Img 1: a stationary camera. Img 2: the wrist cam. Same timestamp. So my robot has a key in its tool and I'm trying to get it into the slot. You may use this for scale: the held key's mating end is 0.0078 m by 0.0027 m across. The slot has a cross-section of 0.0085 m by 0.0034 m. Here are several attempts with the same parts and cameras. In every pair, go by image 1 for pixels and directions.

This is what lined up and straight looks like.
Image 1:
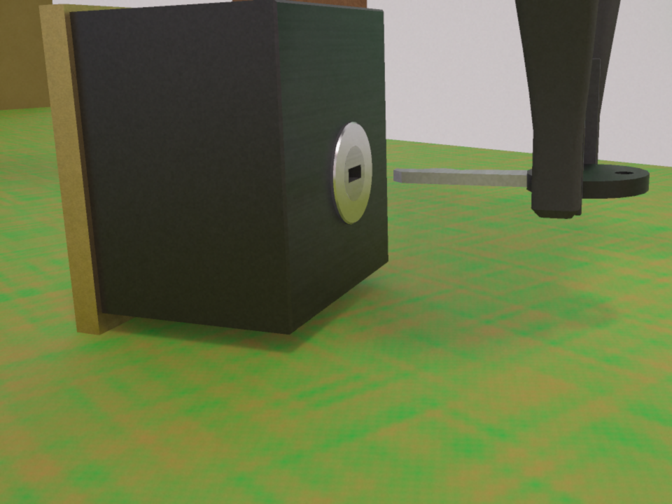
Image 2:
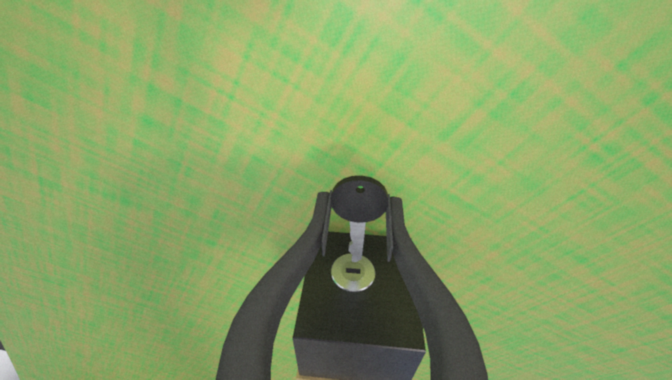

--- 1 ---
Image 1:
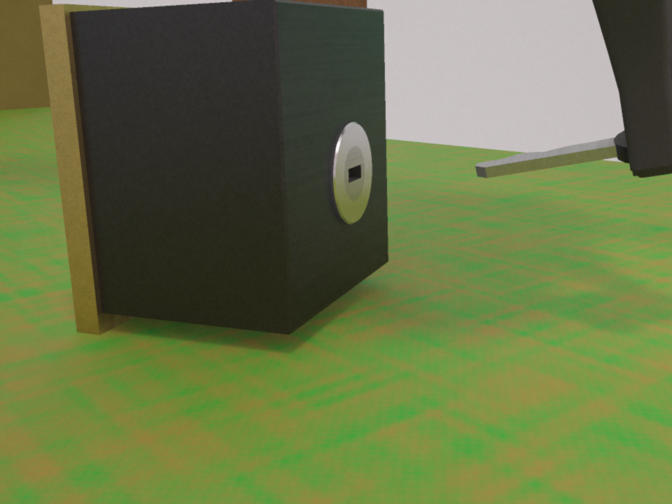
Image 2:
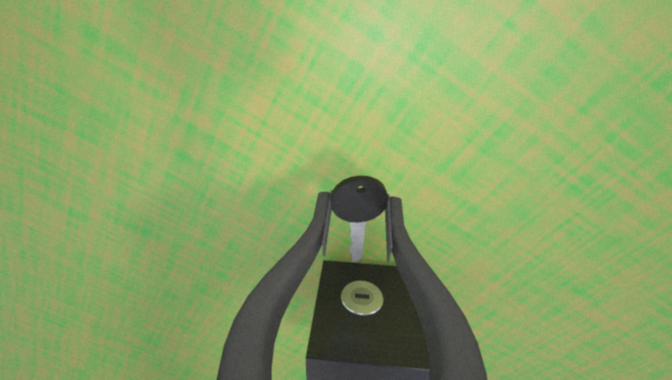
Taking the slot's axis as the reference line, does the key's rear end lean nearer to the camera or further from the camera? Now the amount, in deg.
2.0° nearer
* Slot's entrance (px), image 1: [354, 173]
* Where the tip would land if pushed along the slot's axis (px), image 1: [364, 167]
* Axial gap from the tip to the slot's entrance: 29.5 mm

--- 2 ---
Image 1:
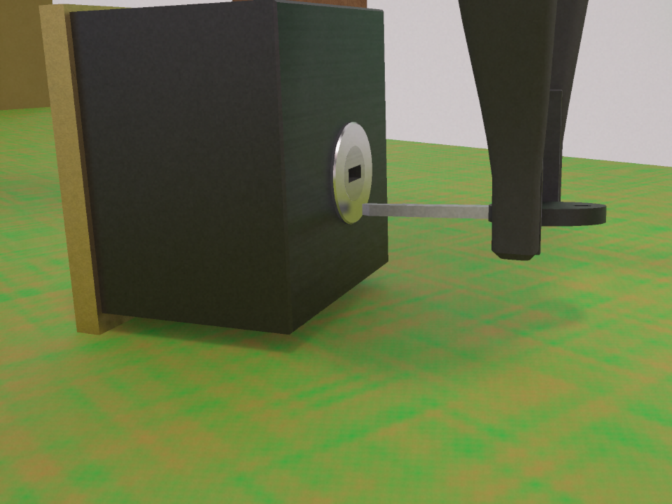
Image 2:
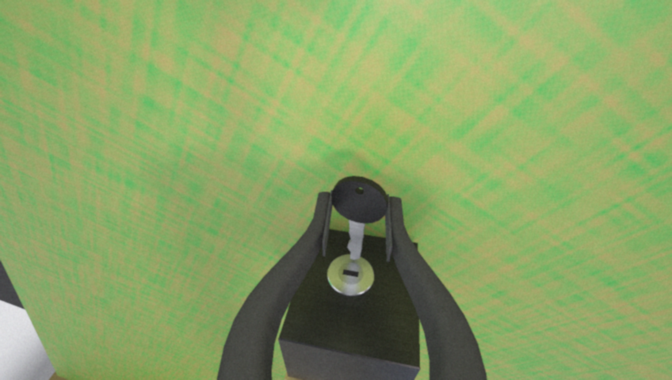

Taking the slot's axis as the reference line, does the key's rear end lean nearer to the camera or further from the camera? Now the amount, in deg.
0.9° nearer
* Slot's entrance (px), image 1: [354, 173]
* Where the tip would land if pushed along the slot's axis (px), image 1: [355, 208]
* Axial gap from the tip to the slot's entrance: 2.1 mm

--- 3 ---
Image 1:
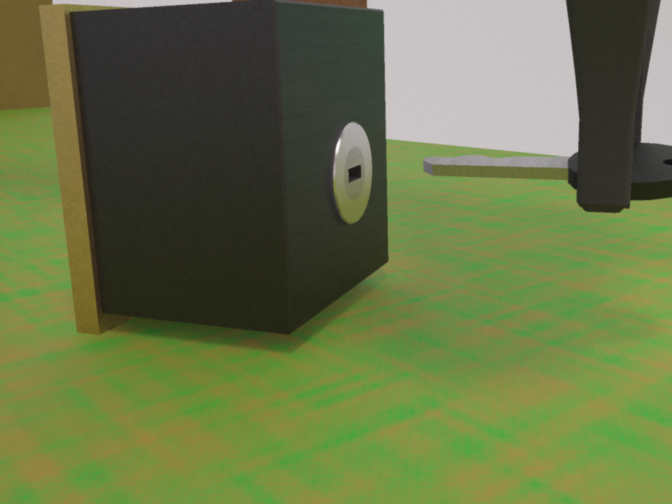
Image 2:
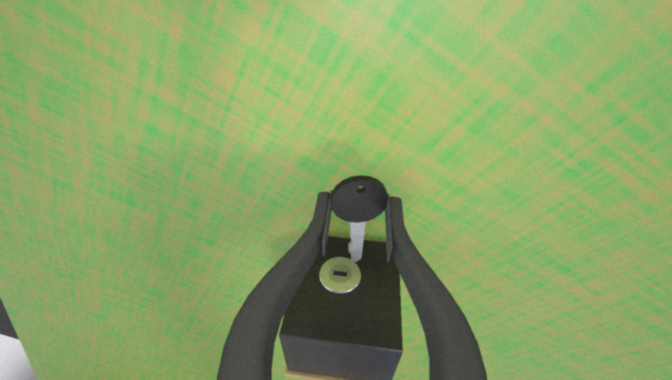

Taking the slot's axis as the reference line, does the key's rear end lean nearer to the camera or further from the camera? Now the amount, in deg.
0.3° nearer
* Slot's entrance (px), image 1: [354, 173]
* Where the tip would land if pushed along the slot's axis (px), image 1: [342, 162]
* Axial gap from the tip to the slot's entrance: 20.5 mm
